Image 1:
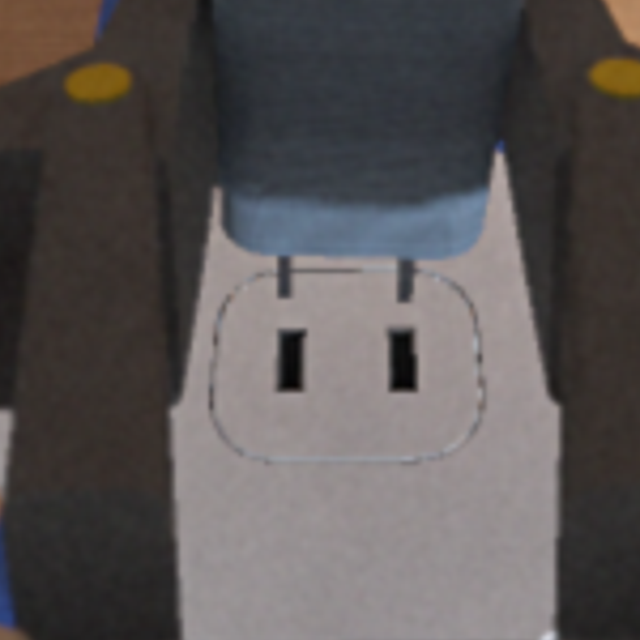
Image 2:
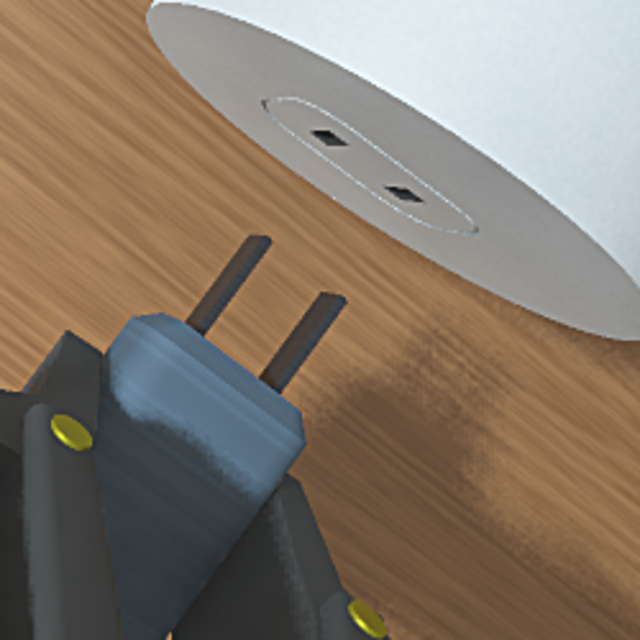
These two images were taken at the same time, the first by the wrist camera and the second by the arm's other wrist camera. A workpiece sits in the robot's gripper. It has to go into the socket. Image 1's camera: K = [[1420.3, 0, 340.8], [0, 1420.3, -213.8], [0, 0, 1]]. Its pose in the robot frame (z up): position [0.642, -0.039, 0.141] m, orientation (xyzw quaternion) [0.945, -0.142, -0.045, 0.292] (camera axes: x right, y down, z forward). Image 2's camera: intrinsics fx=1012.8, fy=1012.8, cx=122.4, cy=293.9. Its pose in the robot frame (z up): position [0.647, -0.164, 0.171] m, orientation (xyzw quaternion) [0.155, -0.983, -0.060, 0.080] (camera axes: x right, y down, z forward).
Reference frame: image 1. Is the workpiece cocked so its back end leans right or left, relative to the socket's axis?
Right
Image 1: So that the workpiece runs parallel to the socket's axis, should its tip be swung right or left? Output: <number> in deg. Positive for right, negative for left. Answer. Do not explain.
+3
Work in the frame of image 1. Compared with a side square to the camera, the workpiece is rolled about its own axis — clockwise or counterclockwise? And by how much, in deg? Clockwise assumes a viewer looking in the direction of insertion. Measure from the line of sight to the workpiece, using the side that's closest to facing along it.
Counterclockwise, 4°
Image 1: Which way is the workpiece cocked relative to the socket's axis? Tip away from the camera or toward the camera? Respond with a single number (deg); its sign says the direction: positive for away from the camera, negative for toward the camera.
+5
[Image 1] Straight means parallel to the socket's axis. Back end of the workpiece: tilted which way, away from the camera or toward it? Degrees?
Toward the camera, 5°
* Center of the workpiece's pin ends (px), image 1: (344, 275)
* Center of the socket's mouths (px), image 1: (346, 359)
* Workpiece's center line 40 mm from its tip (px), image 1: (362, 24)
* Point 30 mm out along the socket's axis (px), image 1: (342, 182)
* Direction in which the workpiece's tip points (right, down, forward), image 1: [-0.04, 0.78, 0.63]
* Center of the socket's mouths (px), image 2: (366, 166)
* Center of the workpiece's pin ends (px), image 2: (299, 266)
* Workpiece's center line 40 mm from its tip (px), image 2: (116, 515)
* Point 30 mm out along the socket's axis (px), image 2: (235, 356)
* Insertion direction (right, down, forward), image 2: [0.56, -0.83, -0.04]
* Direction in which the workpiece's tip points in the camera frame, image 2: [0.59, -0.80, 0.05]
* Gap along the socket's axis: 15.6 mm
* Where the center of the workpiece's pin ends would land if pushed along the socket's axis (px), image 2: (367, 166)
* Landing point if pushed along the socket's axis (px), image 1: (346, 362)
